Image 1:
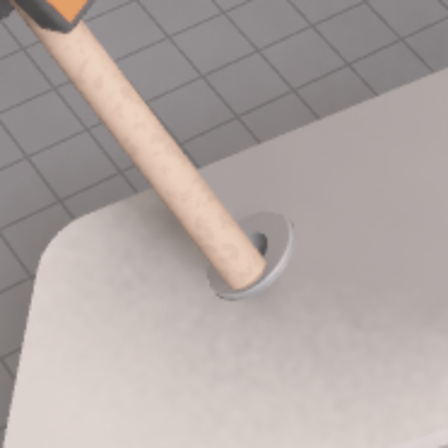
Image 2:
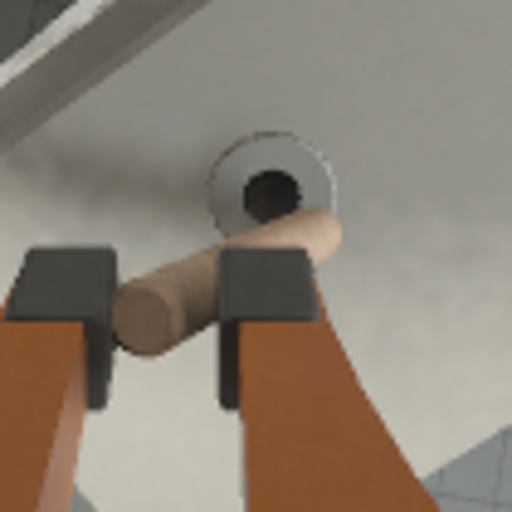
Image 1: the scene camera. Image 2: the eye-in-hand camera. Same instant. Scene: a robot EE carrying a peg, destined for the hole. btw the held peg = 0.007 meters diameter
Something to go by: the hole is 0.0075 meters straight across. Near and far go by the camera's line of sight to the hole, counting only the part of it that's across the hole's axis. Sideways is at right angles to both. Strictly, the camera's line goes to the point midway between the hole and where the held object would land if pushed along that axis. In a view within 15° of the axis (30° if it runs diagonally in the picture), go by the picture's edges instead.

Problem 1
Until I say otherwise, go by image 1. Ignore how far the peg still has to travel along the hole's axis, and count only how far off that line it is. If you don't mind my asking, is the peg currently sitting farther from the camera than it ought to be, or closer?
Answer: closer
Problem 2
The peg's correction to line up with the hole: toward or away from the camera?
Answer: Away
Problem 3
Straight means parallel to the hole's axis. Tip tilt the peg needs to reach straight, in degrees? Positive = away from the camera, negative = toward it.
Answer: +20°
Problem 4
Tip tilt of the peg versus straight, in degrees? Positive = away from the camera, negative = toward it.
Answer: -20°
